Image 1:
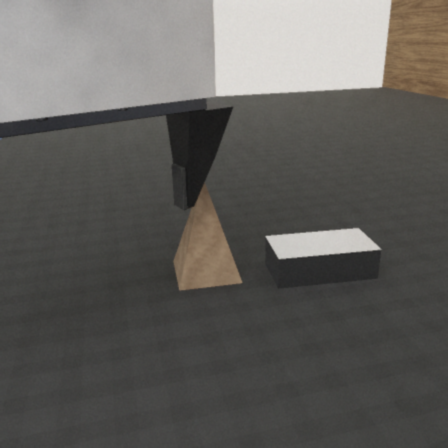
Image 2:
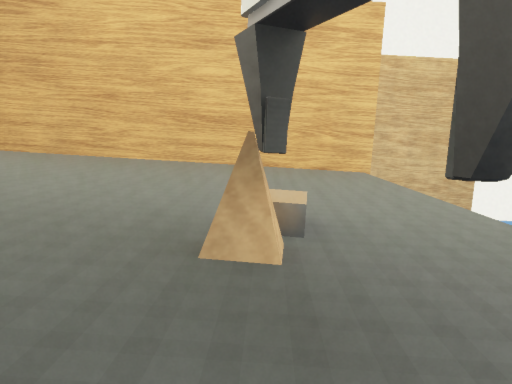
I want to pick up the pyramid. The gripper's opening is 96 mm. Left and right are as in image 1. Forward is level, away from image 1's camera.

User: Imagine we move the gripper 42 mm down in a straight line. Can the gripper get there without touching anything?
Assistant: No
